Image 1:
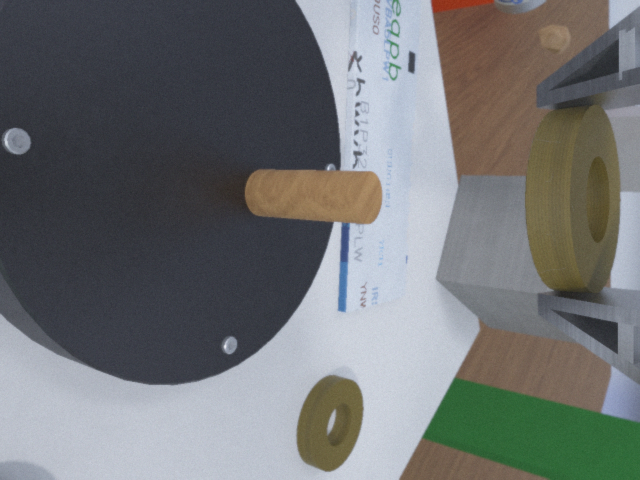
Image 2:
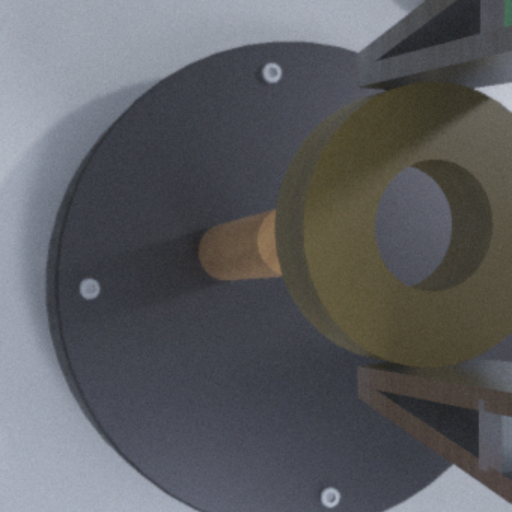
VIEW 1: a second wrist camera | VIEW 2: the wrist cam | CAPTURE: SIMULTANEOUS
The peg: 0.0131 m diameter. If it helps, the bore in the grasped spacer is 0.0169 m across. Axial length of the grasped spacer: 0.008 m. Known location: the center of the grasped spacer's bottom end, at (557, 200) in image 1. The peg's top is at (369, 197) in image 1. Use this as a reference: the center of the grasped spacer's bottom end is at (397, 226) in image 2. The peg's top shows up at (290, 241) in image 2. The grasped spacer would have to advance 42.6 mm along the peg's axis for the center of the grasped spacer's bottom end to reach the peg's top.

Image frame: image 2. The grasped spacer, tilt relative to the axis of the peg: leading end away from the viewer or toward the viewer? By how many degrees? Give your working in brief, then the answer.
Leading end at (397, 226)
10 mm back along its center line: (446, 225)
If it were straight, that would be at (441, 219)
The difference has a component of 4.9 px away from the viewer
At about 7.51 px/mm, that's 4.9 / 7.51 = 0.7 mm
Its rear end leans asin(0.7 / 10) = 4° that way, so its leading end points toward the viewer
So: toward, 4 degrees
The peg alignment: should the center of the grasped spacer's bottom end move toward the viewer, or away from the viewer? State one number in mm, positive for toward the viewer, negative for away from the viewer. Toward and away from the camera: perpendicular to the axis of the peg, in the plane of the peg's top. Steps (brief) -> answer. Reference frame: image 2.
Image 2: leading end at (397, 226), peg at (290, 241)
Image 1: leading end at (557, 200), peg at (369, 197)
Let g be the gap along the axis, d the offset away from image 2's camera, and s the offset downward in image 2
s ≈ 0.6 mm
In image 2 it looks 13.9 mm out along the axis: 0.41 g + 0.91 d = 13.9
In image 1 it looks 38.3 mm out along the axis: 0.86 g - 0.51 d - 0.08 s = 38.3
Solving: g = 42.3 mm, d = -3.8 mm
So: -3.8
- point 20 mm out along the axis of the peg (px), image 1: (446, 201)
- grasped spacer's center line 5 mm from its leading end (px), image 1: (583, 200)
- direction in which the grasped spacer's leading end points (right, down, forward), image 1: [-0.76, -0.02, 0.65]
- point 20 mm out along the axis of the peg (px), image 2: (342, 232)
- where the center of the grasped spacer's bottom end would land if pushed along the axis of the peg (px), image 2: (272, 247)
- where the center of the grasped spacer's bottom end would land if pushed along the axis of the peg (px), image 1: (376, 193)
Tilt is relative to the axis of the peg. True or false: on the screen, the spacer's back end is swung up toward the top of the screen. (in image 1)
True
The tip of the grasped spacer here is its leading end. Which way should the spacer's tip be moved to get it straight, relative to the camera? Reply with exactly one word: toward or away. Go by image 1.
toward
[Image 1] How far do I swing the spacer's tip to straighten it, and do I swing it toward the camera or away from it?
4°, toward the camera
